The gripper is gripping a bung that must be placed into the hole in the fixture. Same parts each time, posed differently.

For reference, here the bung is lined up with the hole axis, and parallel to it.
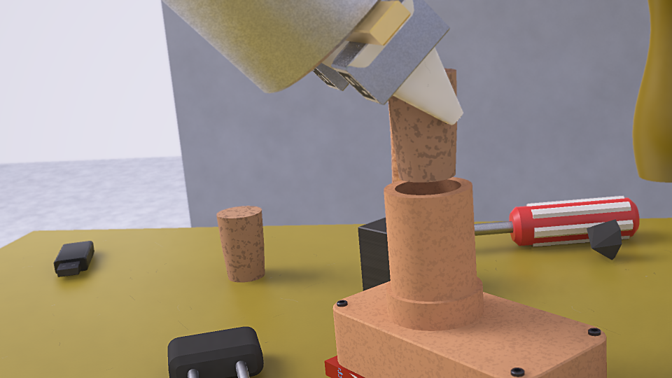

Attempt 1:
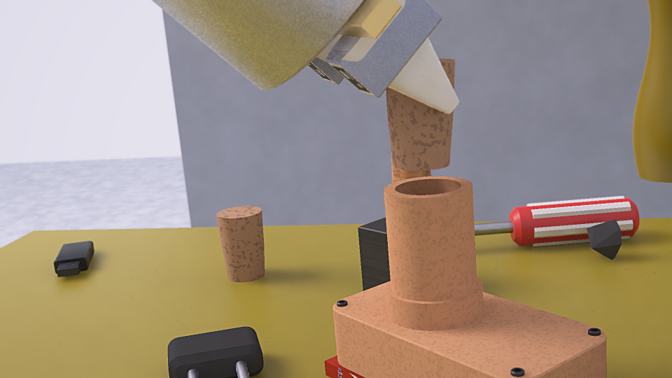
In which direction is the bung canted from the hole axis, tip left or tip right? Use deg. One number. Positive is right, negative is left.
-3

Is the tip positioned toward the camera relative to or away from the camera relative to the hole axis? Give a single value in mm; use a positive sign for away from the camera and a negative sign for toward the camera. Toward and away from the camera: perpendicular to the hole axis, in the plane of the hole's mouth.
+0.6

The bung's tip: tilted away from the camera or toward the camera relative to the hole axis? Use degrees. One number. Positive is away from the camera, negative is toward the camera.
-1
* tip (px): (421, 164)

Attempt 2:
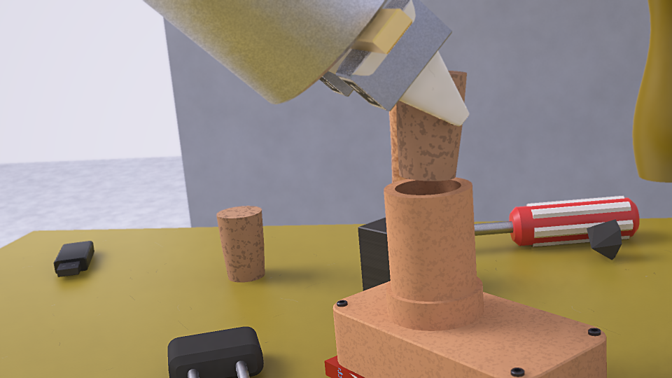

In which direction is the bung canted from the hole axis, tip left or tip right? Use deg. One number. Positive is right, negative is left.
-6

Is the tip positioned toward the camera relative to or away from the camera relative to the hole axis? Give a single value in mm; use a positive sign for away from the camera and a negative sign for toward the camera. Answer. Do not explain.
0.0

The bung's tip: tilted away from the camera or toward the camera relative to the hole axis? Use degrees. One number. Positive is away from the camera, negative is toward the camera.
-2
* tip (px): (427, 175)

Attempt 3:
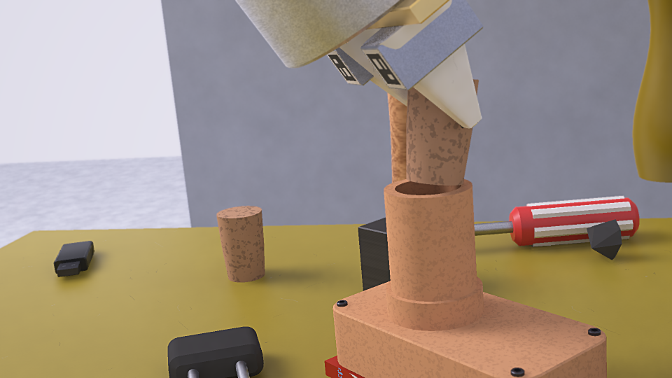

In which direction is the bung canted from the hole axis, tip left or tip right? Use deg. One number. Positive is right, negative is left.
-8

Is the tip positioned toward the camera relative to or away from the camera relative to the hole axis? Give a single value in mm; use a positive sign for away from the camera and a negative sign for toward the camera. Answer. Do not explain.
-1.9

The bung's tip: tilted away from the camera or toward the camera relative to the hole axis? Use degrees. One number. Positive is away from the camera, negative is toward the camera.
-7
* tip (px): (434, 181)

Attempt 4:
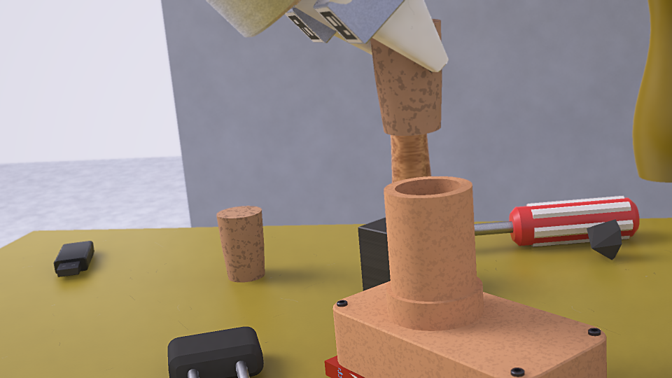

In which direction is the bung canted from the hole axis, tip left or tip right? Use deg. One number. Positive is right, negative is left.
0

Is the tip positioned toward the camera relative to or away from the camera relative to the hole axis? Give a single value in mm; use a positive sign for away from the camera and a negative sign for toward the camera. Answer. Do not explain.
0.0

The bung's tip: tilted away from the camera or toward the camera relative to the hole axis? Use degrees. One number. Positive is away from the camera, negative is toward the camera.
+4
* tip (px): (412, 128)

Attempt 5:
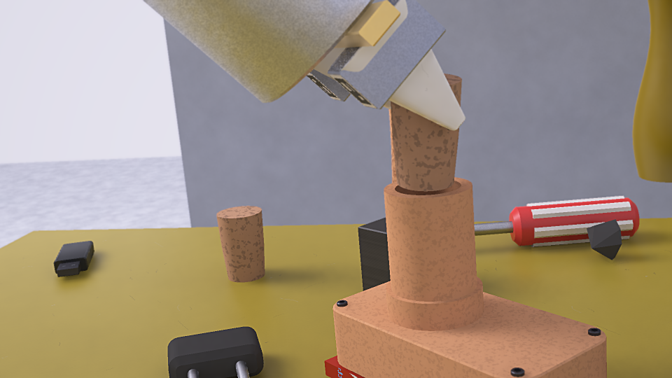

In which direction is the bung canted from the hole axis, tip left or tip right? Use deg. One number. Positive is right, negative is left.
-3

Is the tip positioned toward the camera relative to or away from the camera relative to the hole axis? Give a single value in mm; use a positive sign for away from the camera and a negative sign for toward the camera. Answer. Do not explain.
-3.1

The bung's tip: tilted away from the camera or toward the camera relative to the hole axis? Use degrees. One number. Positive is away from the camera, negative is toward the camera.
+5
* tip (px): (425, 182)

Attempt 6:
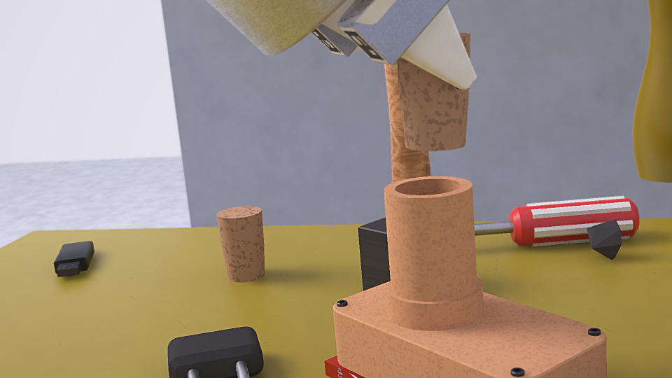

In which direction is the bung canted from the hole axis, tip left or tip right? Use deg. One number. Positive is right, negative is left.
-2

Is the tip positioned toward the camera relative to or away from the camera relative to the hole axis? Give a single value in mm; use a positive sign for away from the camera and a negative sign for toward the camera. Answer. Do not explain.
-12.8

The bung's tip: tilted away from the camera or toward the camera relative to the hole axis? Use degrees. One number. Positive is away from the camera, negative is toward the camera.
-1
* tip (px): (435, 145)
